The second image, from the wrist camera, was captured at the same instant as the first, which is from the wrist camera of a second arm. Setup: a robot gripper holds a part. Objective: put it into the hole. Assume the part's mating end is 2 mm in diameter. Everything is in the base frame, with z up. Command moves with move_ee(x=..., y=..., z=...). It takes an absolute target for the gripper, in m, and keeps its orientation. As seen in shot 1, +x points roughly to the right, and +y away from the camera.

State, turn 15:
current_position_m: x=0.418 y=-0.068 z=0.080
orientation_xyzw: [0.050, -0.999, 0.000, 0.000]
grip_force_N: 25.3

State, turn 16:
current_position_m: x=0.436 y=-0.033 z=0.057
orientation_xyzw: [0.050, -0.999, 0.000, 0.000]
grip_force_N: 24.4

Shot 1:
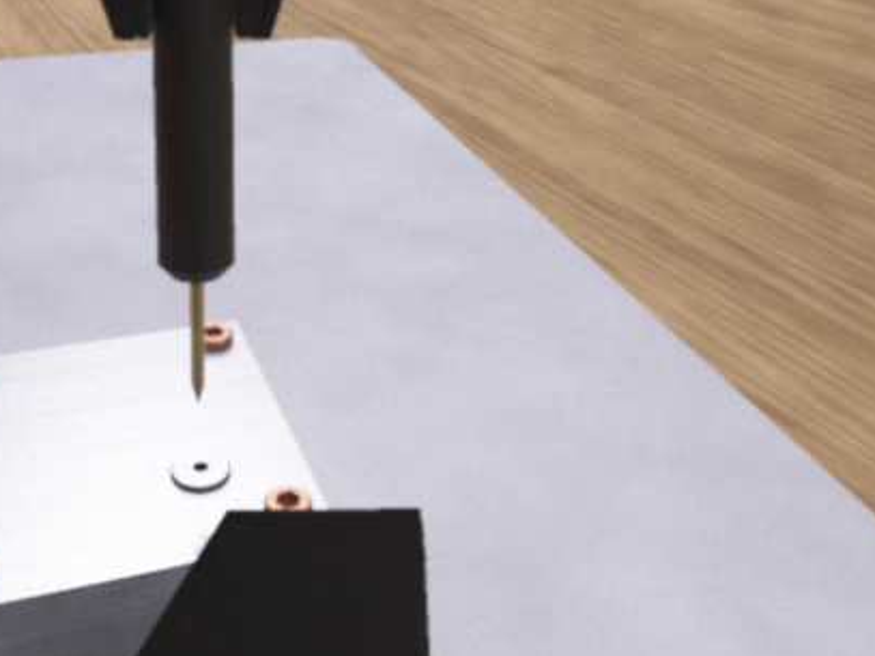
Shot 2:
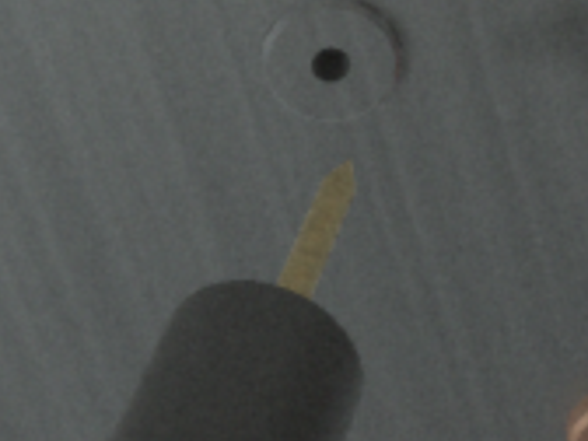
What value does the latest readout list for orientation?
[0.050, -0.999, 0.000, 0.000]
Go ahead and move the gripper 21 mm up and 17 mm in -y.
move_ee(x=0.436, y=-0.050, z=0.078)
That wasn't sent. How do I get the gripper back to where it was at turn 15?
move_ee(x=0.418, y=-0.068, z=0.080)
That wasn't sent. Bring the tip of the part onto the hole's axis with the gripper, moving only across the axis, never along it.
move_ee(x=0.436, y=-0.032, z=0.057)
